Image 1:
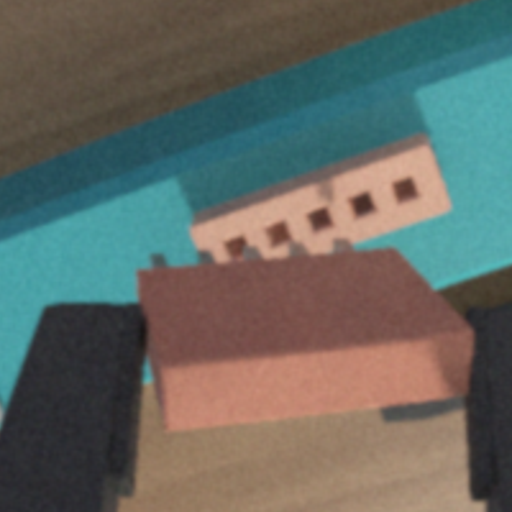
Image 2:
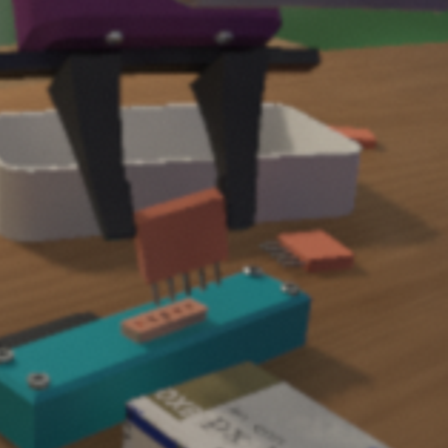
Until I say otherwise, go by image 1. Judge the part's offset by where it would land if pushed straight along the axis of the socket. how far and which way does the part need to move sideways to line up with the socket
7.6 mm right
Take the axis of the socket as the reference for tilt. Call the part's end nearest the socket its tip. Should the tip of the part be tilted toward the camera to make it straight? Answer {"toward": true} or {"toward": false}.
{"toward": true}
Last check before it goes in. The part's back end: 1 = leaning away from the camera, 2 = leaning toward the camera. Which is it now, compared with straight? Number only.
2
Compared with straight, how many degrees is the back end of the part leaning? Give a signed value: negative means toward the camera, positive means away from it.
-8°
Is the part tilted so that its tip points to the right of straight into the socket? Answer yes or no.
no
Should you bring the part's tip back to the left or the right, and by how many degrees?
The right, 13°
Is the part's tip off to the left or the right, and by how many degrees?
The left, 13°
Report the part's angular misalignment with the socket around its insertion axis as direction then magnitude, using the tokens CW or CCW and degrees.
CW 22
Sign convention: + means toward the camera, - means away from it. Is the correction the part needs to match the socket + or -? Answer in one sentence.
The correction is +.
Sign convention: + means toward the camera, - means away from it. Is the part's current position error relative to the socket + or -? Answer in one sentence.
The error is -.
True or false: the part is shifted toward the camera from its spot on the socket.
False
